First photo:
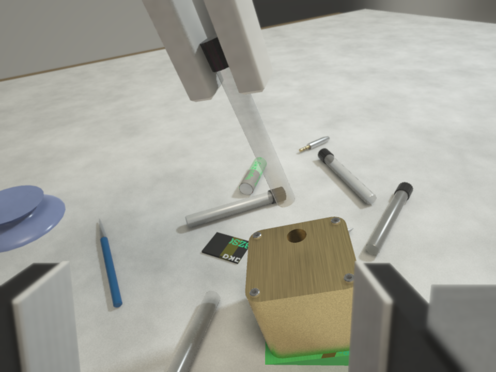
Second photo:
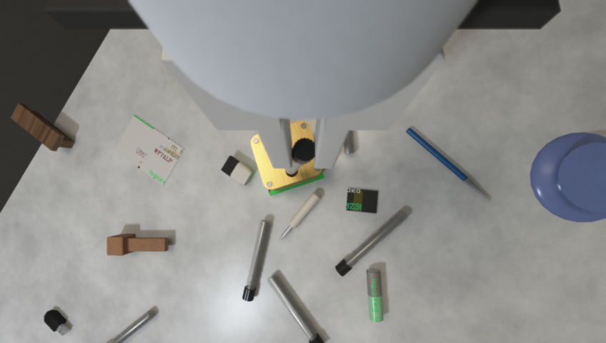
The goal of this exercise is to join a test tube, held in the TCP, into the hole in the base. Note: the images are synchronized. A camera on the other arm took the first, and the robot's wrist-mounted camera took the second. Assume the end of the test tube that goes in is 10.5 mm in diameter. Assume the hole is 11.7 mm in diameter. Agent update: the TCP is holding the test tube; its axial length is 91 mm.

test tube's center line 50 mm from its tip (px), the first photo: [250, 121]
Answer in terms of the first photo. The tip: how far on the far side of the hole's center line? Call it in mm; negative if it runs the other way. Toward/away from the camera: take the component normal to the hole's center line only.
0.1
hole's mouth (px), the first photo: [296, 235]
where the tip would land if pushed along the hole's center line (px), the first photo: [296, 235]
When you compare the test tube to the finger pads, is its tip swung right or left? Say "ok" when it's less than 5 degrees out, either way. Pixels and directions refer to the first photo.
right
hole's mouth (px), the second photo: [291, 170]
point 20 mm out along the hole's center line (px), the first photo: [289, 209]
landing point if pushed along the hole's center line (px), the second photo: [291, 170]
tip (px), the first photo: [286, 201]
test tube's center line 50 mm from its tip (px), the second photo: [297, 160]
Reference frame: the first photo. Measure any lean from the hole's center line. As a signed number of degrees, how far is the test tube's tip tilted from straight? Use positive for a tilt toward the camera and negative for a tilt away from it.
+3°
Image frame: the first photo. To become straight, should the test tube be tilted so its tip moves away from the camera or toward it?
It should be tilted so its tip moves away from the camera.
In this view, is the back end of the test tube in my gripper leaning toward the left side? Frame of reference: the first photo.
Yes
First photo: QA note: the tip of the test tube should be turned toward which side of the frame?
Left
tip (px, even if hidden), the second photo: [290, 168]
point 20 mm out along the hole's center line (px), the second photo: [290, 168]
